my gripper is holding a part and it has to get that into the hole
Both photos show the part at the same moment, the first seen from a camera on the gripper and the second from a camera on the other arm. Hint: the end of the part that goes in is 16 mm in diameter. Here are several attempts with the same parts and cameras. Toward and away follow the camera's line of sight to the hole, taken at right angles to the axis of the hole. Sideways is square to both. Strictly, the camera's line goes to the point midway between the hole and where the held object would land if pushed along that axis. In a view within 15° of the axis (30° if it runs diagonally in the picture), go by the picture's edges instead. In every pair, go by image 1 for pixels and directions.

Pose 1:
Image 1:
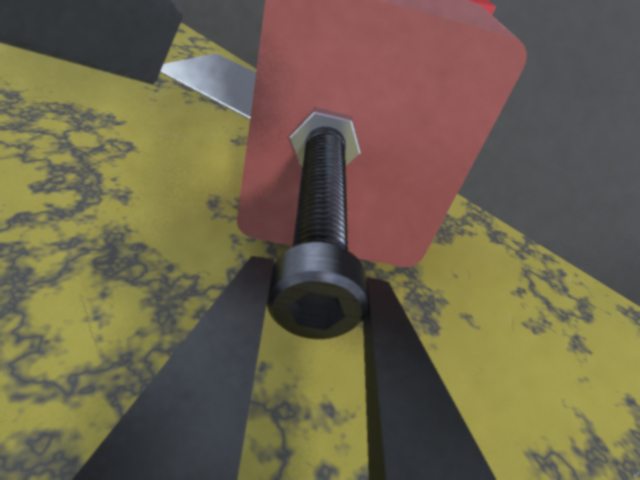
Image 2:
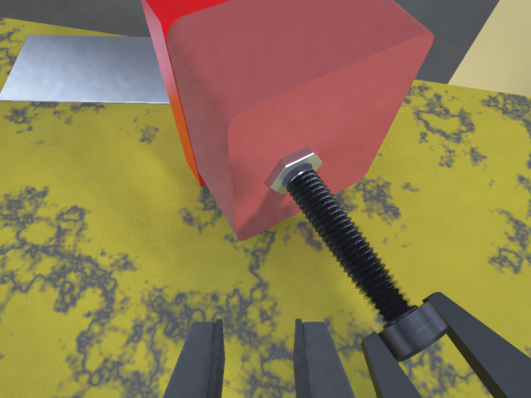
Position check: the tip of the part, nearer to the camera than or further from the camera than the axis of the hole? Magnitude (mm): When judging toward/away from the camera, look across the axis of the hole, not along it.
0.0 mm
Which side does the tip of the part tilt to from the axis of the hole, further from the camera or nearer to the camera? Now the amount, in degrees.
0 degrees
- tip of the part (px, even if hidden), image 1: (325, 148)
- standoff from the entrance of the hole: 2.2 mm

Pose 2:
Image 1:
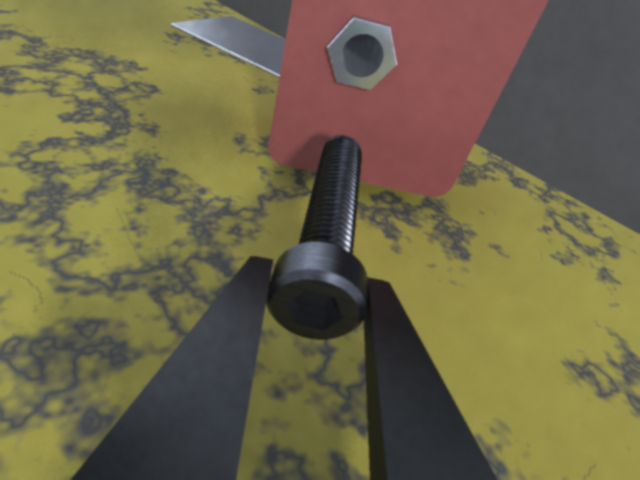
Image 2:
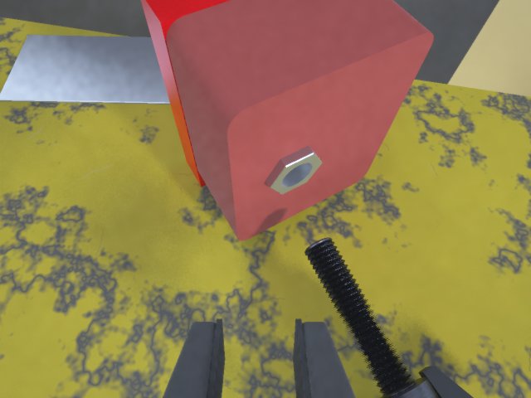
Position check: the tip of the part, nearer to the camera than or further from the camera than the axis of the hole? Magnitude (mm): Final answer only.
further, 27.5 mm
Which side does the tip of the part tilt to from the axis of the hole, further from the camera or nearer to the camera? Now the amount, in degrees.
further, 2 degrees
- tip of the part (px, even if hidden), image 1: (342, 153)
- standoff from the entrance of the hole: 25.8 mm

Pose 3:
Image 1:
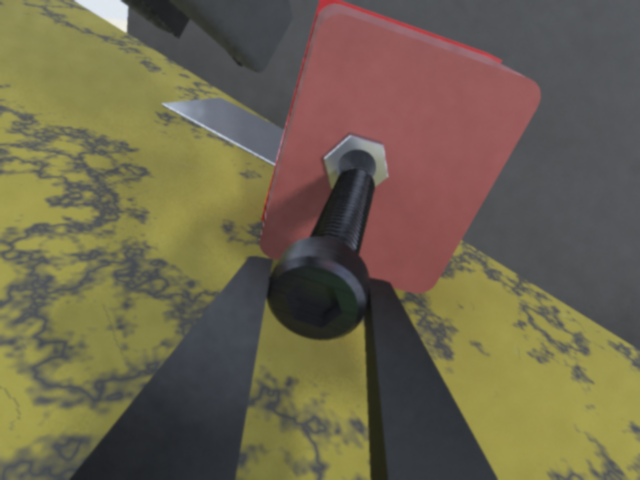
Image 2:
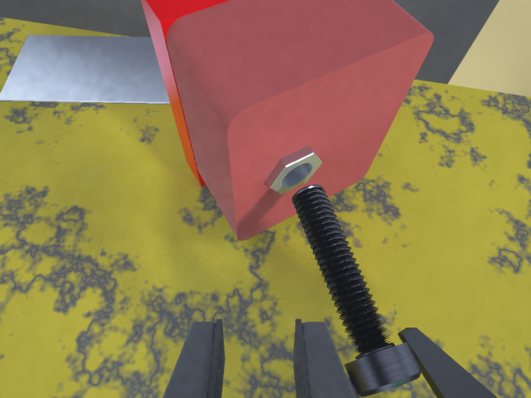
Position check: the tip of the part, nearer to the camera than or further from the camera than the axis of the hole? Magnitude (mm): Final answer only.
further, 3.0 mm
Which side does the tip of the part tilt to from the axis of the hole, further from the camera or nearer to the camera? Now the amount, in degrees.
further, 7 degrees
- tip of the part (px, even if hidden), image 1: (355, 184)
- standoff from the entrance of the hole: 8.9 mm

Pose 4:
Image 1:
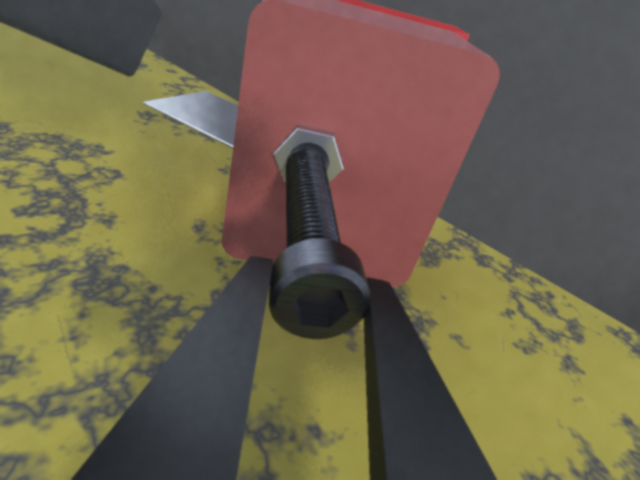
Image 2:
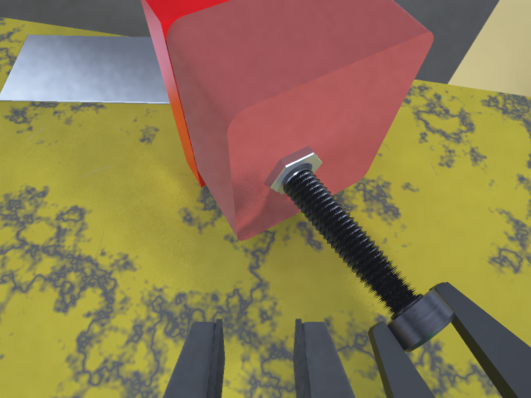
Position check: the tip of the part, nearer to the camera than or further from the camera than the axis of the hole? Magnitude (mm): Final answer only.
further, 1.1 mm
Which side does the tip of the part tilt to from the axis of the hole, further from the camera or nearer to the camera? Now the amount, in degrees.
further, 1 degree
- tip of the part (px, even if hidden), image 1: (305, 165)
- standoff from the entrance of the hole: 0.8 mm

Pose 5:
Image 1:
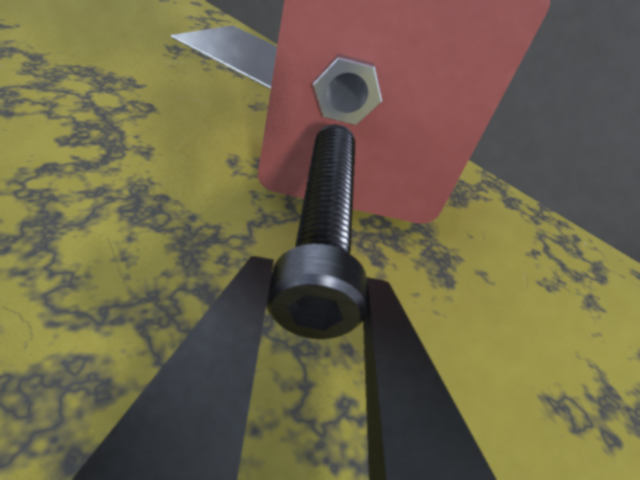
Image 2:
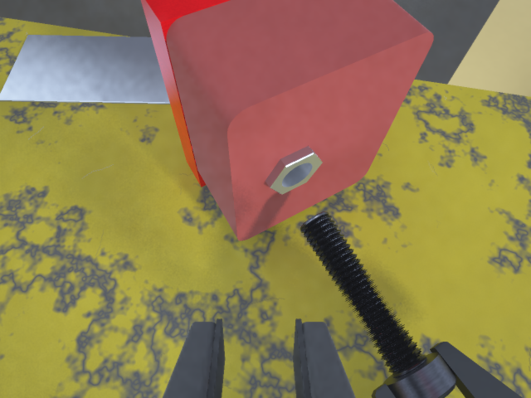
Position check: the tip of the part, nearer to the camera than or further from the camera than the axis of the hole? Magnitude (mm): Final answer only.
further, 11.3 mm
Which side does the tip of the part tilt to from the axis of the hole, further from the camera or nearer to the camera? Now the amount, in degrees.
nearer, 1 degree
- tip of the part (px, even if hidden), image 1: (335, 141)
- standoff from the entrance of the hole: 19.1 mm

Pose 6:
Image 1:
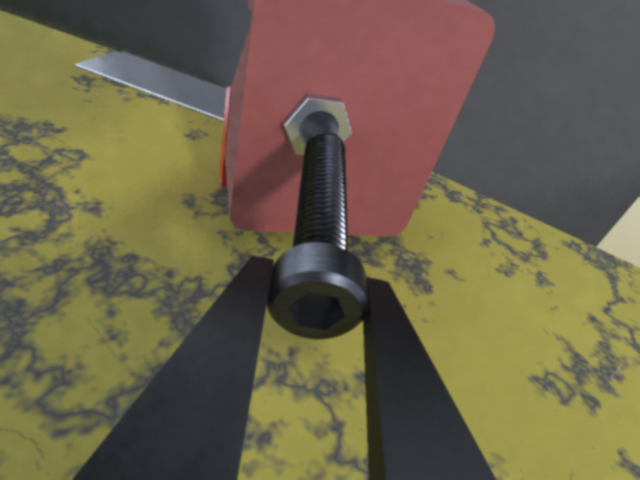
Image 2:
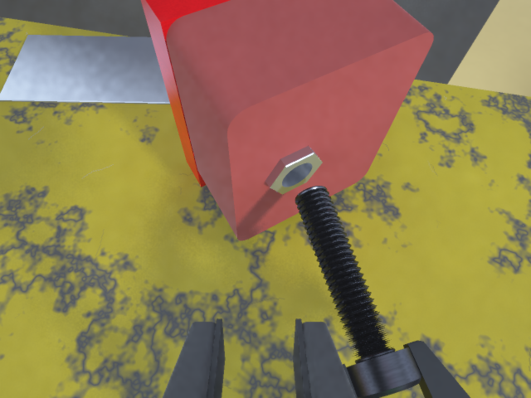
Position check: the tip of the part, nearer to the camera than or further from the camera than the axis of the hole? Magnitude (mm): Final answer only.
further, 2.4 mm
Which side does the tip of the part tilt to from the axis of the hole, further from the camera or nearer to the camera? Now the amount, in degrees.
further, 7 degrees
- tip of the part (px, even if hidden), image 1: (325, 148)
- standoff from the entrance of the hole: 10.5 mm
